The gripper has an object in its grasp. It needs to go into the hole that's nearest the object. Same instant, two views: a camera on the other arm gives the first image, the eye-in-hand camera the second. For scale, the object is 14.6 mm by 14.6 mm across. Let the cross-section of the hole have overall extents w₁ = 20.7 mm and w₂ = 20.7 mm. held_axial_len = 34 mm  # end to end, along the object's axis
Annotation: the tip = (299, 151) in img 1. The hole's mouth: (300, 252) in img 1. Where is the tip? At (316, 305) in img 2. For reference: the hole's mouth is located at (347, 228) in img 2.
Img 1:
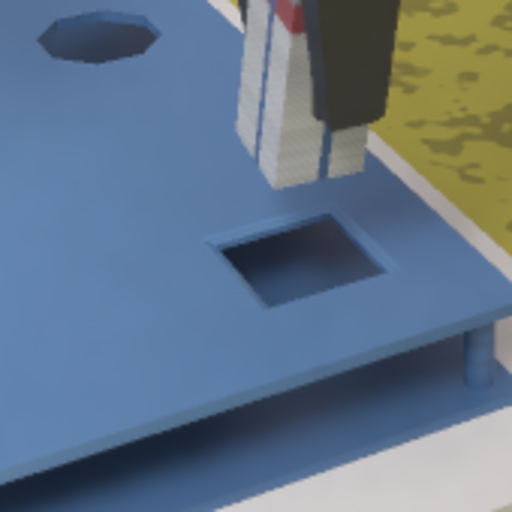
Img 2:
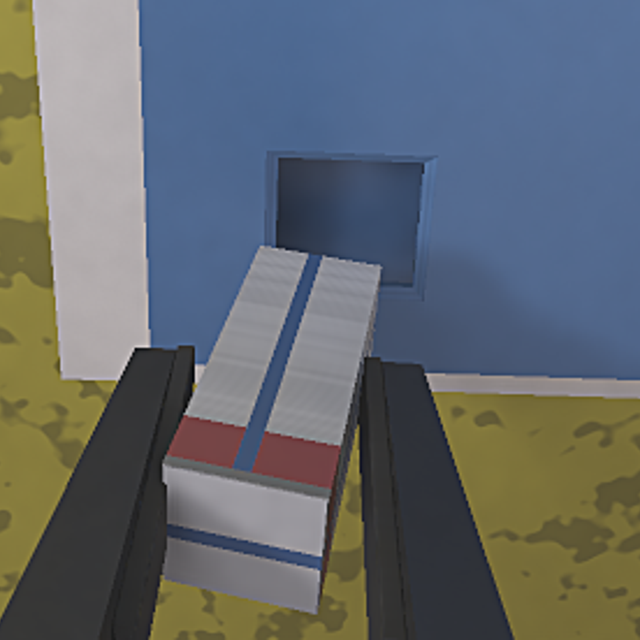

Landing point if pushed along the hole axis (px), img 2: (317, 217)
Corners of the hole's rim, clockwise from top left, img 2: (277, 161), (425, 166), (413, 291), (274, 286)
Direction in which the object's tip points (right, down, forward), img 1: [-0.16, 0.79, 0.60]
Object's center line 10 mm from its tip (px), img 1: (305, 98)
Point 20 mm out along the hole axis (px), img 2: (351, 312)
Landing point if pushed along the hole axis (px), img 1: (303, 268)
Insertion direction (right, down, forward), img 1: [-0.02, 0.87, 0.49]
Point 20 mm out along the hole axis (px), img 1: (296, 143)
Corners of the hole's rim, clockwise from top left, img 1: (214, 239), (329, 206), (388, 265), (269, 302)

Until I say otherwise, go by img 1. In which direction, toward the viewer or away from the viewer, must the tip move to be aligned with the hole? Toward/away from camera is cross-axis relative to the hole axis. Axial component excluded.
Away

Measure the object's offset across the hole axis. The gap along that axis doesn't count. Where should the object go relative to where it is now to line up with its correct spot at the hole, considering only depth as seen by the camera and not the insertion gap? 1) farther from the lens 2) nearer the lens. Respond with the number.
1

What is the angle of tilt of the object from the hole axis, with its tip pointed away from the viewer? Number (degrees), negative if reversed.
8.6

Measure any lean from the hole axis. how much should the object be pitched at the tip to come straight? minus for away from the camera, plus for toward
+8.6°

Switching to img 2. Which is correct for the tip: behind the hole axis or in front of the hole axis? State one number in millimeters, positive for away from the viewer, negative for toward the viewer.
-1.9

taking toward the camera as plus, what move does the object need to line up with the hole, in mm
-1.9 mm
